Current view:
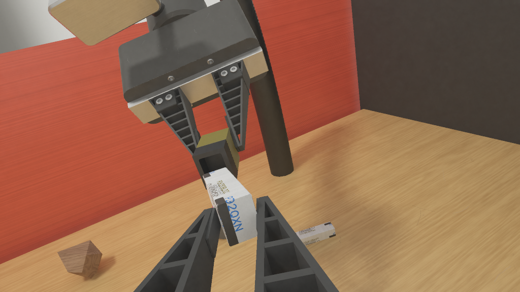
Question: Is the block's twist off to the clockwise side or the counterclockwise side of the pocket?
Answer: clockwise

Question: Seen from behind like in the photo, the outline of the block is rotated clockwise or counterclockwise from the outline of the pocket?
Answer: clockwise

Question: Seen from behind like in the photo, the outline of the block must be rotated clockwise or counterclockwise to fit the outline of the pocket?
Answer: counterclockwise

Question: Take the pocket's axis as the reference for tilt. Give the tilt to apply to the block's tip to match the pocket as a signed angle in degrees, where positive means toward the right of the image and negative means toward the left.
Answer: +10°

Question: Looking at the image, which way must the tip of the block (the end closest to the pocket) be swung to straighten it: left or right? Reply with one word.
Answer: right

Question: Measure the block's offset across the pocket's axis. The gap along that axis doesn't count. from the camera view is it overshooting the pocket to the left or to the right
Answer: to the right

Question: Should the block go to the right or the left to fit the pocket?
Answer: It should go to the left.

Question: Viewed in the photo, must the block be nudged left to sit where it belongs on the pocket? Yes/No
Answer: Yes

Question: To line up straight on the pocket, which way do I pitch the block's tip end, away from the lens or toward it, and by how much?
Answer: Toward the lens, 19°

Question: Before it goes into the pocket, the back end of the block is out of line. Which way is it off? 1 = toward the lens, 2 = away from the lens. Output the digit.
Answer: 1
